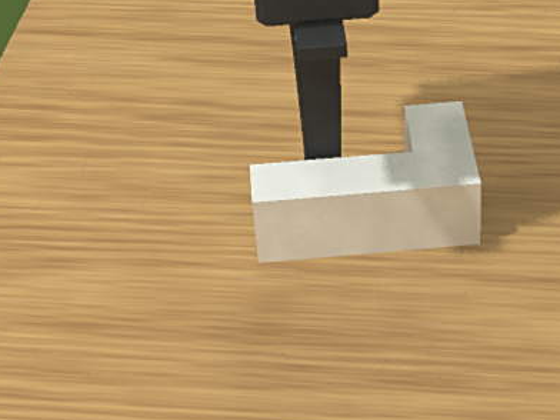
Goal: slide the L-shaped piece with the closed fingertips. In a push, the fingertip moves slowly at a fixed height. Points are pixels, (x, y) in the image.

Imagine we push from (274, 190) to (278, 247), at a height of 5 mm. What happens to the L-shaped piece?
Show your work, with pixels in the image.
In the image, it goes mostly down.
The center of mass is at (385, 191). Projected to the push's height, it's at (386, 212).
The push's line passes left of the center of mass.
Pushing down, left of the center of mass, turns it counterclockwise.
Answer: It slides, and turns counterclockwise by about 25° (seen from above).
